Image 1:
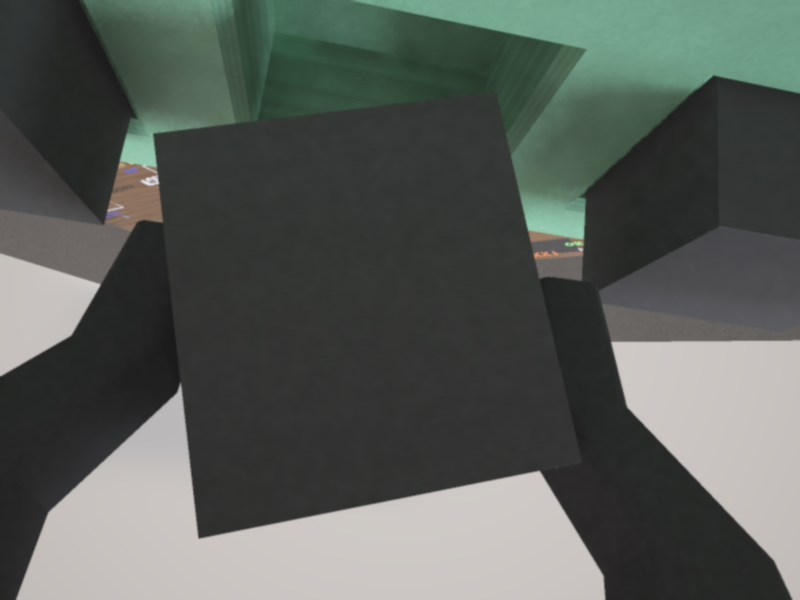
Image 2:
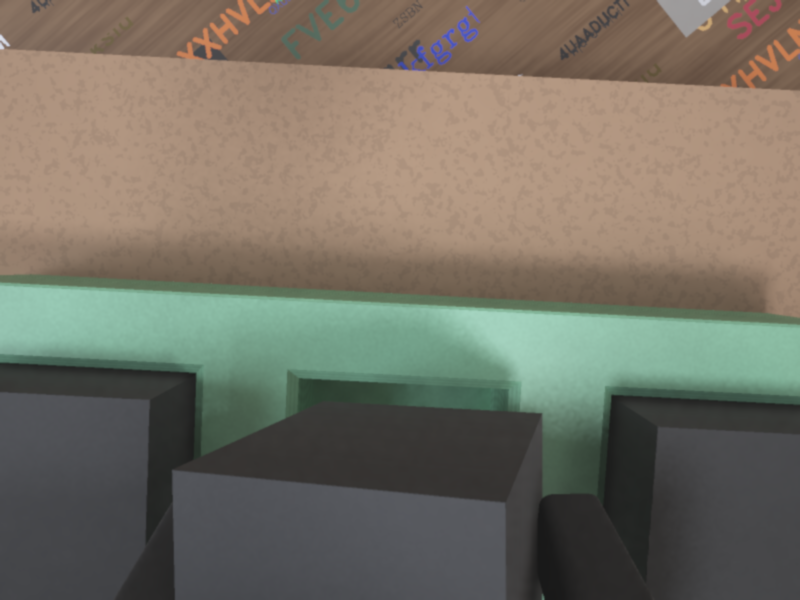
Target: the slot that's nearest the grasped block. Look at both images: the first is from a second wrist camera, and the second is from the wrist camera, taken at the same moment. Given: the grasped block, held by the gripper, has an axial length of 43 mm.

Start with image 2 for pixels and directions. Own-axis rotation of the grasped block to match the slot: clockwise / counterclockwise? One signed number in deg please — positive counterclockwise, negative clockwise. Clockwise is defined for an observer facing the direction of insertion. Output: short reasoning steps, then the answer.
Across its leading end, its midline runs from (324, 507) to (542, 530)
Matched to the slot, that would run from (324, 500) to (542, 538)
So it's rolled about 4° counterclockwise
=> -4
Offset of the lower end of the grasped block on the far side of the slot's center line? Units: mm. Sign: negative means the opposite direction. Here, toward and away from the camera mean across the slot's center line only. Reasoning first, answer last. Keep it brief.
Image 2: leading end at (427, 518), slot at (398, 490)
Image 1: leading end at (333, 180), slot at (379, 111)
Let g be the gap along the axis, d the offset away from image 2's camera, and s the offset to the right in image 2
s ≈ 5.3 mm
In image 2 it looks 4.6 mm out along the axis: 0.35 g + 0.94 d - 0.06 s = 4.6
In image 1 it looks 10.5 mm out along the axis: 0.86 g - 0.51 d + 0.02 s = 10.5
Solving: g = 12.4 mm, d = 0.6 mm
=> 0.6
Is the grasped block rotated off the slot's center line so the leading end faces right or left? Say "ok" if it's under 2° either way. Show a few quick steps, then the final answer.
Leading end at (427, 518)
20 mm back along its center line: (392, 568)
If it were straight, that would be at (433, 574)
The difference has a component of 40.6 px left
At about 6.89 px/mm, that's 40.6 / 6.89 = 5.9 mm
Its back end leans asin(5.9 / 20) = 17° that way, so its leading end points right
=> right
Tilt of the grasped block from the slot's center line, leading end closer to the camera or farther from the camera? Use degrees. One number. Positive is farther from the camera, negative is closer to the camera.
2
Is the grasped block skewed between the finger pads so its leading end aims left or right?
right
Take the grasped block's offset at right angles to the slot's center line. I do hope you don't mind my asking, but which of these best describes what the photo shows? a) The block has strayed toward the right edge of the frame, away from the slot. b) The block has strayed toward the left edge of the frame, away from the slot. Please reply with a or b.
a
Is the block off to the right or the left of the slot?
It's off to the right.
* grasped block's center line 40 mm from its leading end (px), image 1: (380, 459)
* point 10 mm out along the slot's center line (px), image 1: (371, 171)
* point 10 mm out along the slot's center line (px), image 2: (397, 510)
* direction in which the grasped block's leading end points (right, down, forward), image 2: [0.30, -0.04, 0.95]
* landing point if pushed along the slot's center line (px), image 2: (425, 492)
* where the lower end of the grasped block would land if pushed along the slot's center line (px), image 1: (344, 104)
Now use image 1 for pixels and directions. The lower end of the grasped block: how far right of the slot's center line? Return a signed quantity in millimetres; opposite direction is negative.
-5.3
